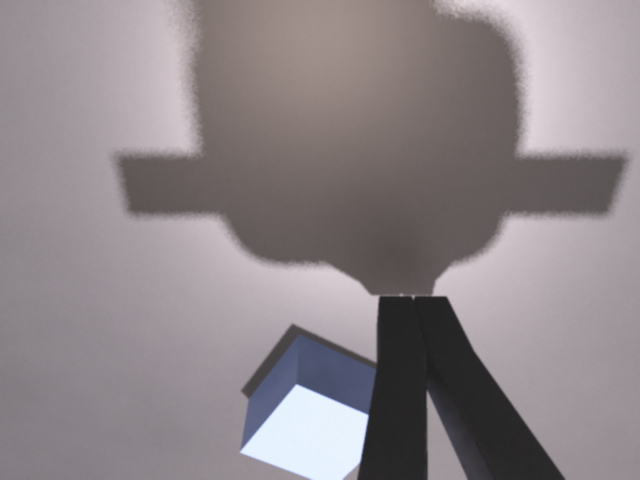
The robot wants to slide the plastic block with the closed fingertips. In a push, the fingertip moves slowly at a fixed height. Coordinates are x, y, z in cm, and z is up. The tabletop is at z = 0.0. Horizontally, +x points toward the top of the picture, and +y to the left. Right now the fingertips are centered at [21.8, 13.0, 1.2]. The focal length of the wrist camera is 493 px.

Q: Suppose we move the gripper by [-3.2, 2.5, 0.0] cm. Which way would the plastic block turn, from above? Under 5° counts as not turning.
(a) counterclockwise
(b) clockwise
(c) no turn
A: a
